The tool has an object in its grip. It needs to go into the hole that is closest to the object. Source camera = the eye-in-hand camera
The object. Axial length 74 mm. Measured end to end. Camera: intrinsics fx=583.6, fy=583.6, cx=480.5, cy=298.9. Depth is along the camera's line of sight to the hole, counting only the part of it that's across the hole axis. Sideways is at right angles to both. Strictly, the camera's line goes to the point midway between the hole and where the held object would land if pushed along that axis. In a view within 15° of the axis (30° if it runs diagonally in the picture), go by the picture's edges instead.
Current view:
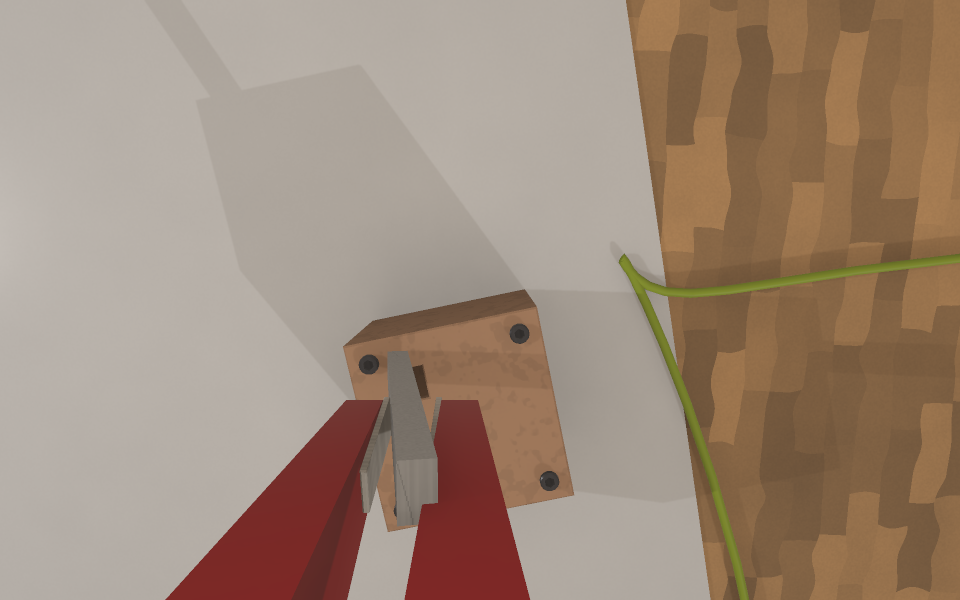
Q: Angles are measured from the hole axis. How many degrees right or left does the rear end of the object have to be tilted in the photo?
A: 8° left.
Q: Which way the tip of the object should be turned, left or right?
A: It should be turned to the right.
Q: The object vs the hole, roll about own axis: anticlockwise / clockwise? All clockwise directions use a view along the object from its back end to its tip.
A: Clockwise
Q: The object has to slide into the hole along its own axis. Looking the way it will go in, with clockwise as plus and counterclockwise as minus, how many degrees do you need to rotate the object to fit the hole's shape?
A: -12°
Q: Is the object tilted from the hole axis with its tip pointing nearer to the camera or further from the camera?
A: Further
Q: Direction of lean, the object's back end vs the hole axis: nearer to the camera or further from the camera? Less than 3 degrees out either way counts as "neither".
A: Nearer
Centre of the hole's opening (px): [415, 383]
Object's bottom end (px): [397, 367]
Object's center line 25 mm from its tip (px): [401, 392]
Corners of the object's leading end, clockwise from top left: [387, 351], [407, 350], [408, 383], [387, 383]
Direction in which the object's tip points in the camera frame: [-0.17, -0.09, 0.98]
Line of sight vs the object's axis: 12 degrees
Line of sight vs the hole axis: 17 degrees
